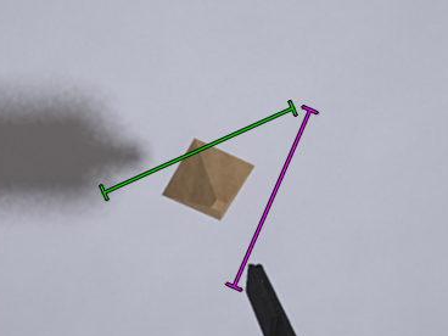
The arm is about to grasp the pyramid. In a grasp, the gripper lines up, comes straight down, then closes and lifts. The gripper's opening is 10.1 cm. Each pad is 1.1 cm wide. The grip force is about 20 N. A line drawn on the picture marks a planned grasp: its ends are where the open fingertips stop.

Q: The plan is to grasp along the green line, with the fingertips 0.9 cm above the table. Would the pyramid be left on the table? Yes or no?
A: Yes
